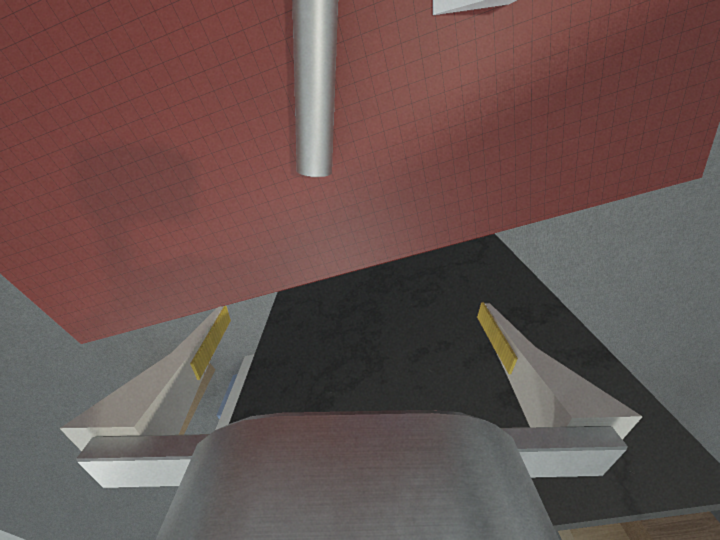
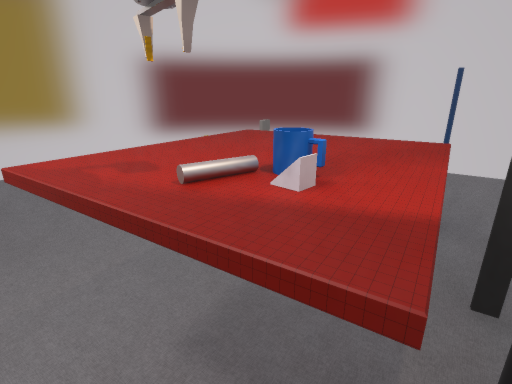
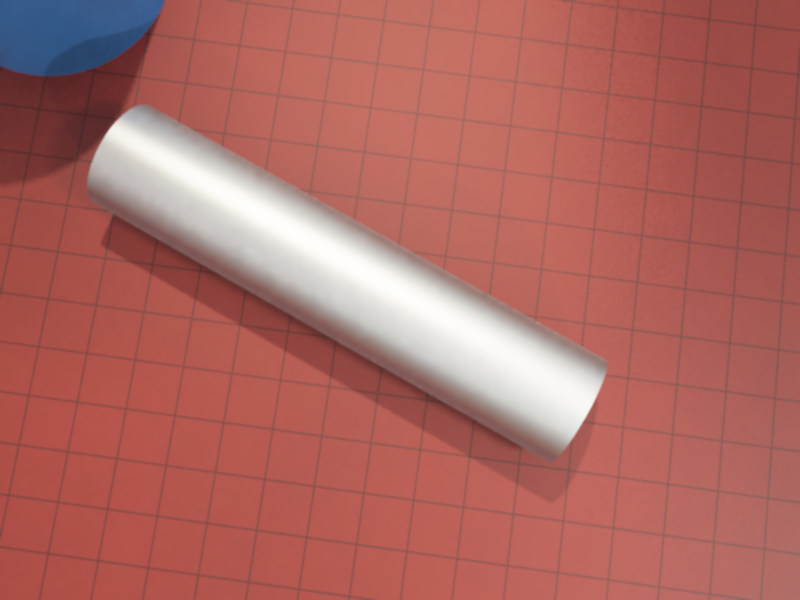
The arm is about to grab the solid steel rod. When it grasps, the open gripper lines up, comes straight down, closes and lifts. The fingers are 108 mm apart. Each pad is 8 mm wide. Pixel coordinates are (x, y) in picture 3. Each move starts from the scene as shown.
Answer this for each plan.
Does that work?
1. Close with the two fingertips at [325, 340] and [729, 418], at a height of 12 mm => No
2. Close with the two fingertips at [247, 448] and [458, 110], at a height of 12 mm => Yes
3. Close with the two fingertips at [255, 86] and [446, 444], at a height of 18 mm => No
